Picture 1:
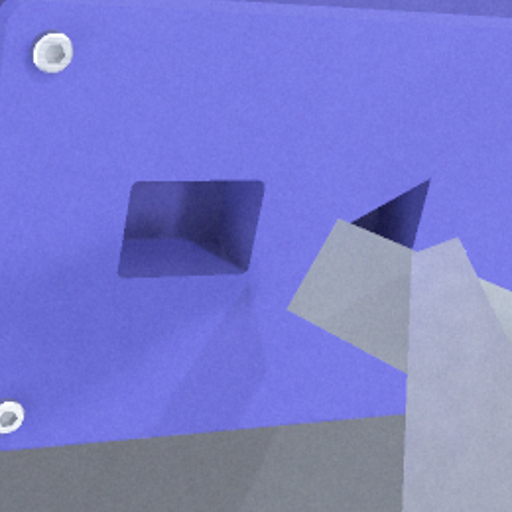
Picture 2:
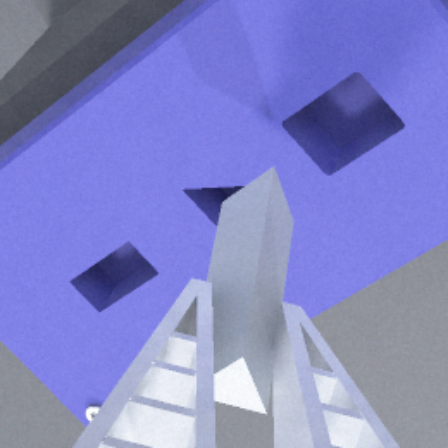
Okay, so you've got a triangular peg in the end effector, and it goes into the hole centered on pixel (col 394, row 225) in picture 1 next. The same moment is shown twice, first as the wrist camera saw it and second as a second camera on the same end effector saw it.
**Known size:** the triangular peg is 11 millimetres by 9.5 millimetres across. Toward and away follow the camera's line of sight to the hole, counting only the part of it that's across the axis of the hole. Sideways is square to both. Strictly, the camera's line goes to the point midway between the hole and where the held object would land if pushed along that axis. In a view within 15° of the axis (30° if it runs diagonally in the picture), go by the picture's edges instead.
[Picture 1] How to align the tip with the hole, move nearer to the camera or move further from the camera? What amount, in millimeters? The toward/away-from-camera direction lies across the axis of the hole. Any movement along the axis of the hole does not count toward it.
further, 11 mm
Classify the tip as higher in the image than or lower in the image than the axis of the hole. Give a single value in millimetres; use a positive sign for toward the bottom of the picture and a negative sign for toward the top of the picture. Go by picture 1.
9
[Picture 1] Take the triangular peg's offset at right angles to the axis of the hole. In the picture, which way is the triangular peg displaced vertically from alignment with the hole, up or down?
Down
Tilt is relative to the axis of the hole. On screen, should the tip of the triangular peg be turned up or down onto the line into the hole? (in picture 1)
up
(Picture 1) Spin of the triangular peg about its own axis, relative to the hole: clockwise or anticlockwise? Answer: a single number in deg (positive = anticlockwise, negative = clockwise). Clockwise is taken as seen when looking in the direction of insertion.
31
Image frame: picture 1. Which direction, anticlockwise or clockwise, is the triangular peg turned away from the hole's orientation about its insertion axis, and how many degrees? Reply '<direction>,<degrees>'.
anticlockwise,31
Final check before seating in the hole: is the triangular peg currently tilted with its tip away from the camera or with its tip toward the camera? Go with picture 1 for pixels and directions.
It is tilted with its tip 8° away from the camera.
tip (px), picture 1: [333, 277]
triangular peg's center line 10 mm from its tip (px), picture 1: [383, 301]
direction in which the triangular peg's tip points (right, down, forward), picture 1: [-0.51, -0.34, 0.79]
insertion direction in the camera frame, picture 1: [-0.48, -0.54, 0.69]
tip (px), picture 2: [263, 196]
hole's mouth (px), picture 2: [221, 205]
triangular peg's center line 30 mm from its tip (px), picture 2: [237, 351]
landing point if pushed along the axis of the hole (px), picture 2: [281, 160]
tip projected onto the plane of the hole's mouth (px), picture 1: [287, 233]
